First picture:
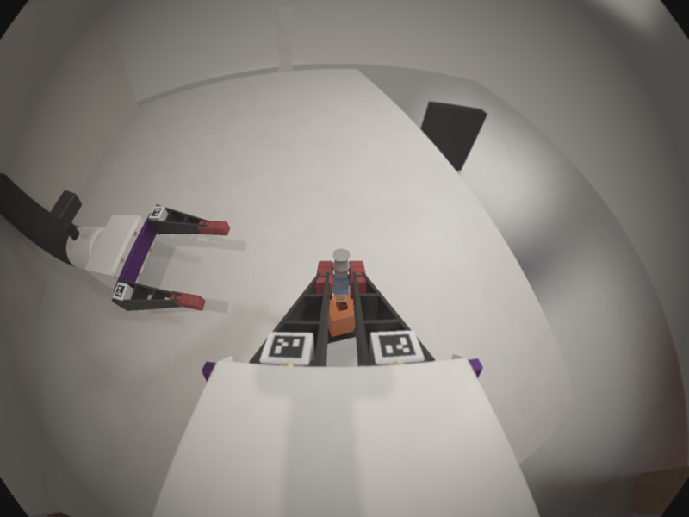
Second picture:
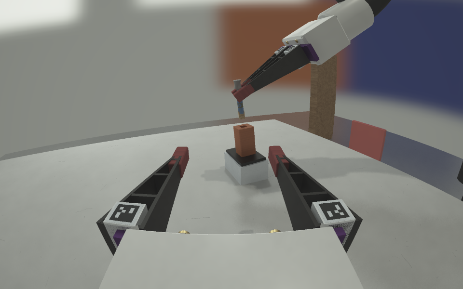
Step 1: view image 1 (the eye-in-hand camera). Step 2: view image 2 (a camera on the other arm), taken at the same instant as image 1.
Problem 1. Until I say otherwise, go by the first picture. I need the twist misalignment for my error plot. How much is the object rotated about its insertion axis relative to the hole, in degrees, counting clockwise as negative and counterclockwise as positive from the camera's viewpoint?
-15°
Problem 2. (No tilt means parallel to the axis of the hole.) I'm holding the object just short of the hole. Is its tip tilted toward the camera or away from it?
Toward the camera.
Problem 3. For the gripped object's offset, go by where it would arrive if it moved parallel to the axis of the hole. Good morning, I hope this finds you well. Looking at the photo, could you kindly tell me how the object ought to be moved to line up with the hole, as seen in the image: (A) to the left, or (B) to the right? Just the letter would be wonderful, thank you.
B
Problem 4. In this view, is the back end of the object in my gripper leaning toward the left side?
Yes
